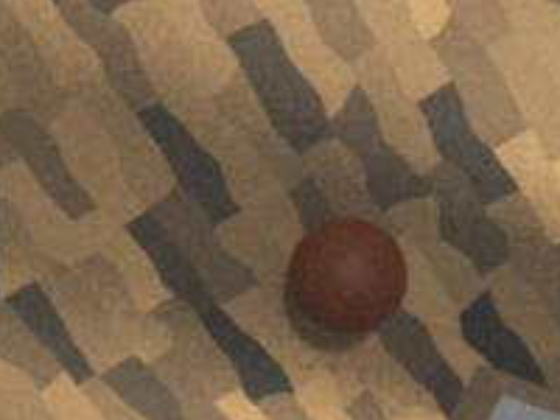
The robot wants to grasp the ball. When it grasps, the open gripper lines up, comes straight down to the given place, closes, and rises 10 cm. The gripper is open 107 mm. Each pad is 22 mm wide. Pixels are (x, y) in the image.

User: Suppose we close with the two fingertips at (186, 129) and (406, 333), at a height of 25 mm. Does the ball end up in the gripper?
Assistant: Yes
